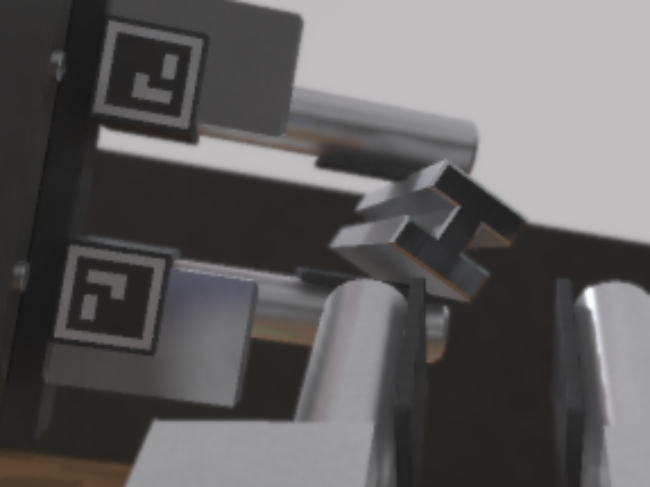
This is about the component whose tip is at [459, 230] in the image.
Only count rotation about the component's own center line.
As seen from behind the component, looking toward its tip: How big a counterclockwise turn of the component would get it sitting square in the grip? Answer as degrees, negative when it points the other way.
-26
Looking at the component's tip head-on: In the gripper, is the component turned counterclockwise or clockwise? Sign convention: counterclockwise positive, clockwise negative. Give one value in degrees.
-26
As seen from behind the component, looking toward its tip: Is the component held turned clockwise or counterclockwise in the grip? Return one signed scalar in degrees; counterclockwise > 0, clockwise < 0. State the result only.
26
